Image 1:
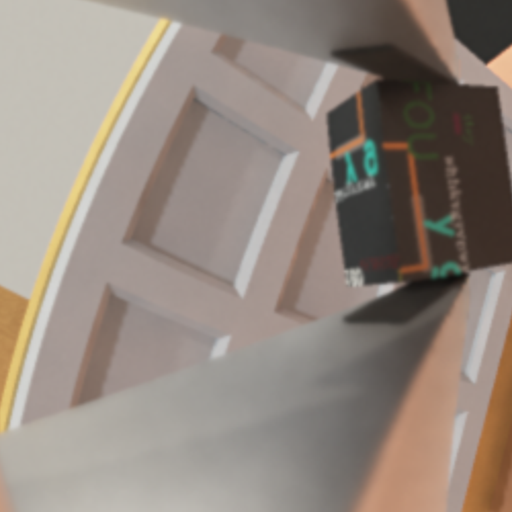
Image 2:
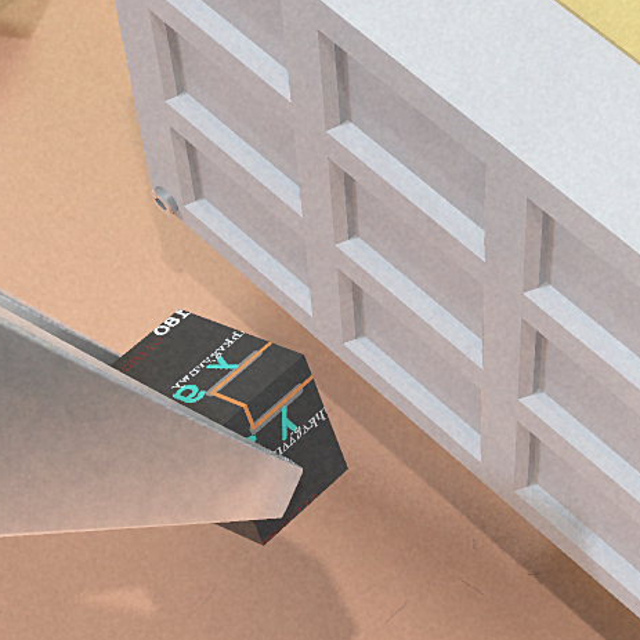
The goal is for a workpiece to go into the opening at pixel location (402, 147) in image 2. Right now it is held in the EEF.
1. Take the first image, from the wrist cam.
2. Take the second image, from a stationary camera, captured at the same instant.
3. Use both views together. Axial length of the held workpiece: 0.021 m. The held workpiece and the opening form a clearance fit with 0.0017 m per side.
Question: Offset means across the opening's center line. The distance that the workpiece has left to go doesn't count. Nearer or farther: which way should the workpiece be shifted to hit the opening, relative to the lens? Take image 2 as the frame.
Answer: Nearer

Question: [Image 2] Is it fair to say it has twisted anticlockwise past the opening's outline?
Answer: Yes

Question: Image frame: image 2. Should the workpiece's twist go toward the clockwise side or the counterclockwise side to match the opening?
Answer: clockwise

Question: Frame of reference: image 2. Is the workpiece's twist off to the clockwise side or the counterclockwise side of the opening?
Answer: counterclockwise

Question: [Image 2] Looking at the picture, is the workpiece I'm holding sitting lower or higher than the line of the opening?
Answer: lower

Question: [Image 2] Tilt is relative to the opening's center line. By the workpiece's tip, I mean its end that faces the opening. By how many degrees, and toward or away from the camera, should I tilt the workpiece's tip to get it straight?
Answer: 9 degrees, toward the camera.

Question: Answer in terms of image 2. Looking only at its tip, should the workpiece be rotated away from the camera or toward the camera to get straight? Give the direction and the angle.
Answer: Toward the camera, 9°

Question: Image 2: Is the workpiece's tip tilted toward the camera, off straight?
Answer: No.
